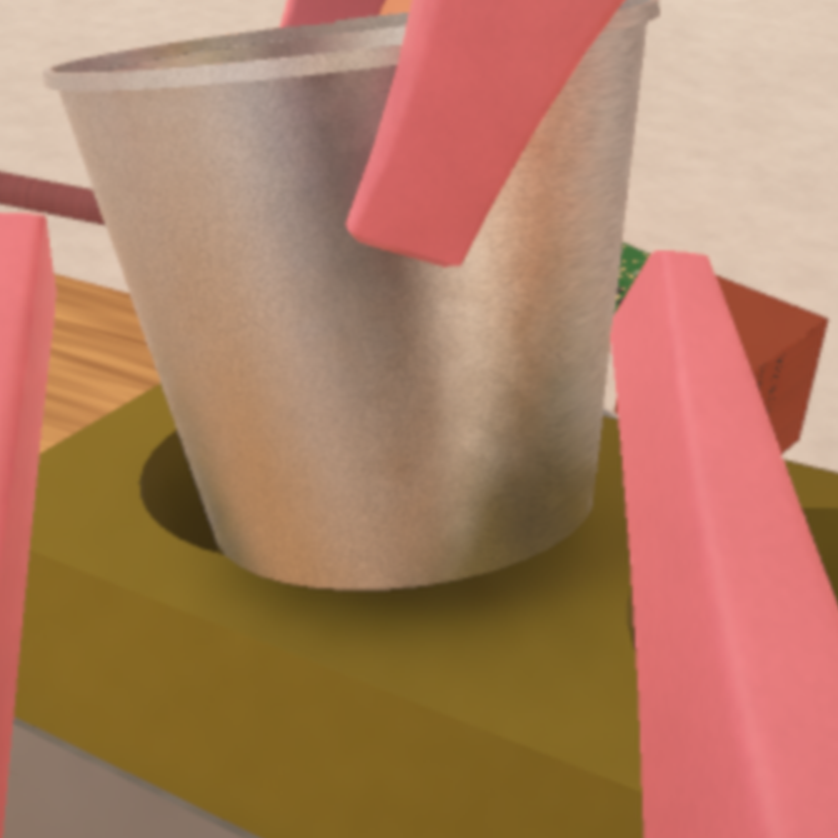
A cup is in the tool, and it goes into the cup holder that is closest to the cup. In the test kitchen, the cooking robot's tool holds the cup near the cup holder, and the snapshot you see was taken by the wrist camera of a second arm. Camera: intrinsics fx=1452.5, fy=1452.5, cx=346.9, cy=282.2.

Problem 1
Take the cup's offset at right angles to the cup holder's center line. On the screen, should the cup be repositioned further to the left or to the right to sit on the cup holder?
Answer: It should be repositioned further to the left.
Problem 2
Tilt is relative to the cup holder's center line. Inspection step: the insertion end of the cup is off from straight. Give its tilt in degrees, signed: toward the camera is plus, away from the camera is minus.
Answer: 10°
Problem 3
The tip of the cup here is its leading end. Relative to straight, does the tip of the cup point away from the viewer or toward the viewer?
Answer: toward
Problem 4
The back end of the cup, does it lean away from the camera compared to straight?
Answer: Yes
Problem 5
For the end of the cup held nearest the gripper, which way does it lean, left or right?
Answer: left
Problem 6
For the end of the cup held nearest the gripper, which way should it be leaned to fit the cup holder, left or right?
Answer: right
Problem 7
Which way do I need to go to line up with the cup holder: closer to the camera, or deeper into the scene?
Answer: Deeper into the scene.
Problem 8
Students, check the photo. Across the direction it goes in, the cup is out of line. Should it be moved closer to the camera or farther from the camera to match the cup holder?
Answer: Farther
